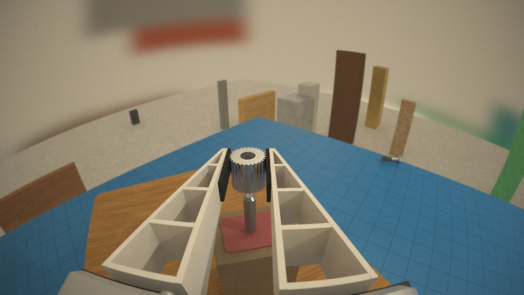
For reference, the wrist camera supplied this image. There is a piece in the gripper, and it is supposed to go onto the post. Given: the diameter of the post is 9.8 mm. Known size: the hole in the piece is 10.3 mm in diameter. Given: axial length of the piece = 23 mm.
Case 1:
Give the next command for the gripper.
It's lined up and straight, so push it straight on.
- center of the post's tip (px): (249, 195)
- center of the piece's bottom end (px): (248, 183)
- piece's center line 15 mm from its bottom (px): (248, 165)
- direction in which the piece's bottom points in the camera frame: [0.00, 0.89, 0.46]
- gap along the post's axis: 11.3 mm
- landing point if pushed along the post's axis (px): (249, 195)
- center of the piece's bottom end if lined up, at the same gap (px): (248, 183)
